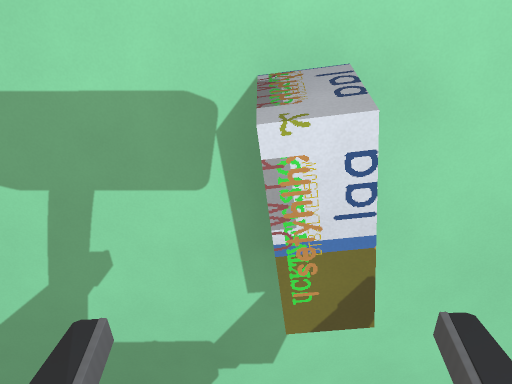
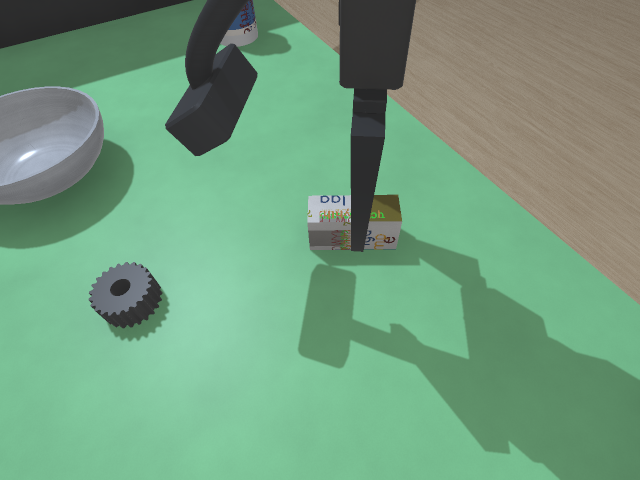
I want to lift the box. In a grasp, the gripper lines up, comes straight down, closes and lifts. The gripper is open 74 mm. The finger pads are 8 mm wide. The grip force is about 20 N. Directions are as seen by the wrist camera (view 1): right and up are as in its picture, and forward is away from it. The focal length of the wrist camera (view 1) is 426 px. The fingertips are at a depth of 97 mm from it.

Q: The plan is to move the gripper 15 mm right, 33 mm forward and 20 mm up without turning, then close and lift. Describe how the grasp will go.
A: It's held firmly, and lifts cleanly.
